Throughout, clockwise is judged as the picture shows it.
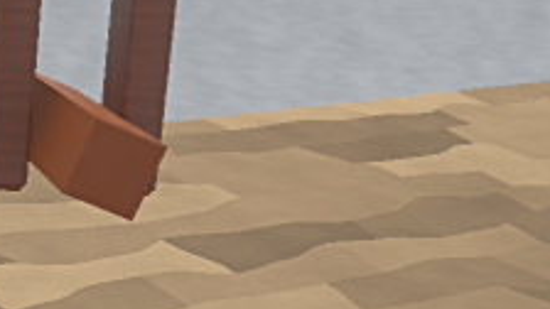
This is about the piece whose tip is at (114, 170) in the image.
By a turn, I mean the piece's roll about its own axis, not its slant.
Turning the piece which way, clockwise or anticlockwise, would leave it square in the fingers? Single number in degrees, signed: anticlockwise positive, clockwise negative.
20
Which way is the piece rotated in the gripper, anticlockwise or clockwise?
clockwise
